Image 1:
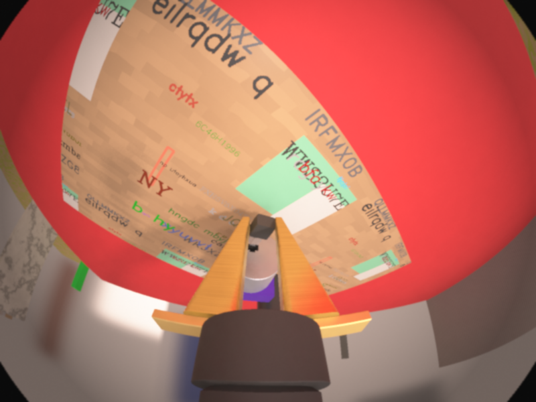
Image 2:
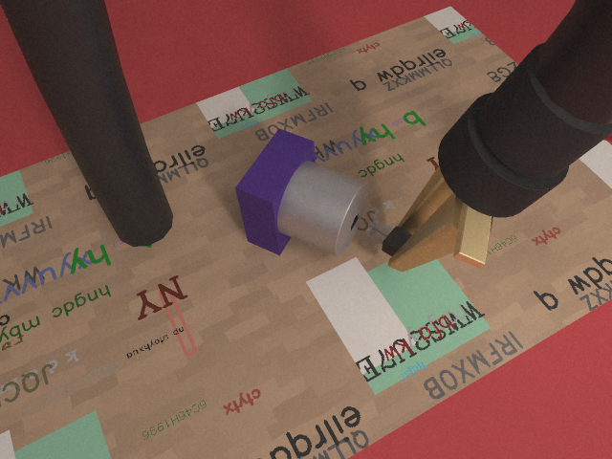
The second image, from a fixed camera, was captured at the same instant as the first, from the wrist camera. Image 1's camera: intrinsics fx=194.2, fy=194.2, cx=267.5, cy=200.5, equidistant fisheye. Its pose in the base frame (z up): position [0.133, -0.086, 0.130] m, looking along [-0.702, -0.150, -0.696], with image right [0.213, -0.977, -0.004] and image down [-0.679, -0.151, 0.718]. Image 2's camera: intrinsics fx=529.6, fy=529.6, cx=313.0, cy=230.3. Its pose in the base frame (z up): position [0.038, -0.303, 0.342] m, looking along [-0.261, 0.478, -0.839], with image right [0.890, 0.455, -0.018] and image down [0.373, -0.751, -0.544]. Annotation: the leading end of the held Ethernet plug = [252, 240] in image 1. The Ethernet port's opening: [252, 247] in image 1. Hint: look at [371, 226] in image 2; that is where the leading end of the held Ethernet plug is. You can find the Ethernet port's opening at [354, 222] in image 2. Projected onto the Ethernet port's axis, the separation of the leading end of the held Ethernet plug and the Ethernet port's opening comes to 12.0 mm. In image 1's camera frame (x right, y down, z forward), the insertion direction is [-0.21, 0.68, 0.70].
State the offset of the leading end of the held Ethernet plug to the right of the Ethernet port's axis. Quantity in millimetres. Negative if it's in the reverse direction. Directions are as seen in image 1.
-1.9
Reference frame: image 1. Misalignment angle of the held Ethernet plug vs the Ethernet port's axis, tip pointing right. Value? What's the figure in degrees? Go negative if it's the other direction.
-11
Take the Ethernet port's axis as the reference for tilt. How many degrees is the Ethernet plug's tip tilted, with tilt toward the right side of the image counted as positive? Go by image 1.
-11°
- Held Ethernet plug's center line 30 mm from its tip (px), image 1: [264, 223]
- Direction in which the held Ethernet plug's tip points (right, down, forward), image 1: [-0.40, 0.63, 0.66]
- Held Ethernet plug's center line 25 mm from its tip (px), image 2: [401, 245]
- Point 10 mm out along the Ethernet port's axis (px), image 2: [367, 227]
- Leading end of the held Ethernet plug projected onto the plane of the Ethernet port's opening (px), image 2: [355, 220]
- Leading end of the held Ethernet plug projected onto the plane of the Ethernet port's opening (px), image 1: [250, 246]
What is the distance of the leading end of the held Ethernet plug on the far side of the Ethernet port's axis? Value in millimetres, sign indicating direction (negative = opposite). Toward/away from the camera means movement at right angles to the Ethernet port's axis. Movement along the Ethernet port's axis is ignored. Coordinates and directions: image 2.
1.1
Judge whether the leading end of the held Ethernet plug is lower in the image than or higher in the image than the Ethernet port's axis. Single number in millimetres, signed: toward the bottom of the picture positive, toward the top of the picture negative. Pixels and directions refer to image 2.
-1.6
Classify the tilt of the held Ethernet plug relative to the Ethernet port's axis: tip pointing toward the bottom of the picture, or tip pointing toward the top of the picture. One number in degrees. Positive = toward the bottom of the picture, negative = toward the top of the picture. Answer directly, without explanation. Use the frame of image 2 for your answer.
-10
